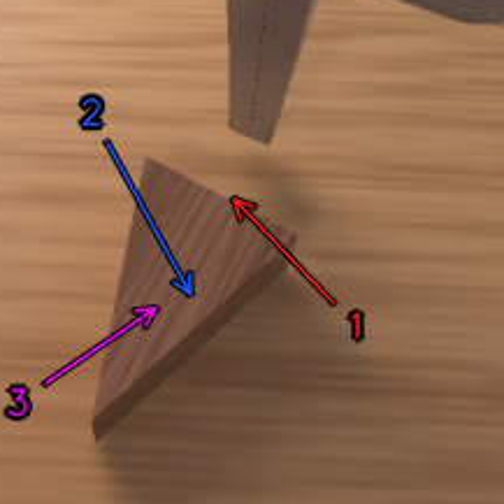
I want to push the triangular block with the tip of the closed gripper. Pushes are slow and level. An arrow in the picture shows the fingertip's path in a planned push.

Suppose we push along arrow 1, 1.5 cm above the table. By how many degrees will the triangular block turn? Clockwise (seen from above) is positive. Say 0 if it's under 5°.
-40
